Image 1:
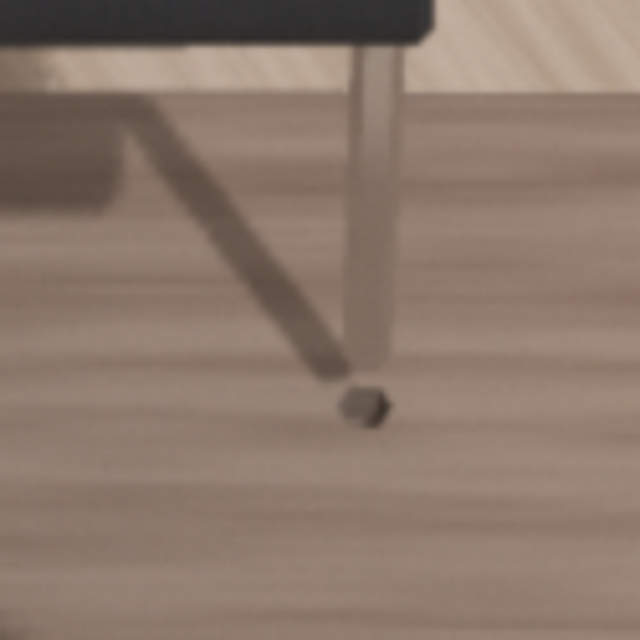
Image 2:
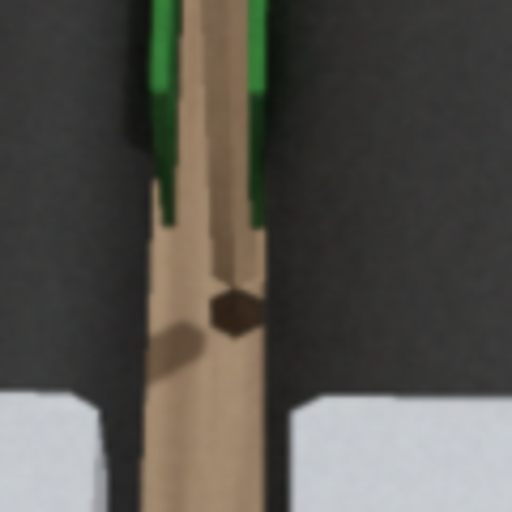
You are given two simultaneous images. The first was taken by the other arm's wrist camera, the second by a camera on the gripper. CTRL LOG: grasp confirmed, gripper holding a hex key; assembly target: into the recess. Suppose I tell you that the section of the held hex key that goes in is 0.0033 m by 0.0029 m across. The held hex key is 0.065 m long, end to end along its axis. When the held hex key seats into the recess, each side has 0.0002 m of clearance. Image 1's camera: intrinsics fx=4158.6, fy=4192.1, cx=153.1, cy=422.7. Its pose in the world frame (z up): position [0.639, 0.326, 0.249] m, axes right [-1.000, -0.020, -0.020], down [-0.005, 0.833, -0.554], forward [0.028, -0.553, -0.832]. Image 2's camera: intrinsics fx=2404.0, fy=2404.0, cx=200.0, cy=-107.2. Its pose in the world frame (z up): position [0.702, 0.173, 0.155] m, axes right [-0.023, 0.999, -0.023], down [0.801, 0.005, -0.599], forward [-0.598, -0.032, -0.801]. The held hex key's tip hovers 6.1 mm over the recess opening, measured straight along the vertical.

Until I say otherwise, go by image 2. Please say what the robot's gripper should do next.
It's lined up and straight, so push it straight in.
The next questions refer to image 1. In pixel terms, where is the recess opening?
(364, 406)
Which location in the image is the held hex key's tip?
(366, 354)
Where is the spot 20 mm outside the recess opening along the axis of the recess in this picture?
(371, 228)
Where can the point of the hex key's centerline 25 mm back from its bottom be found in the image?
(375, 119)
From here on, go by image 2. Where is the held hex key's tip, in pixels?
(235, 266)
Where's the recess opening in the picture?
(235, 312)
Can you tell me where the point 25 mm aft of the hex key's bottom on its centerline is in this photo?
(229, 41)
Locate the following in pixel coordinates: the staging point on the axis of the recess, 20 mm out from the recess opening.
(231, 149)
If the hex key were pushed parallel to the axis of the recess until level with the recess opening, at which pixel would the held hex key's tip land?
(236, 312)
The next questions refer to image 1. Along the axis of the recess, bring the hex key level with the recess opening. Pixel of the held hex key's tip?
(364, 407)
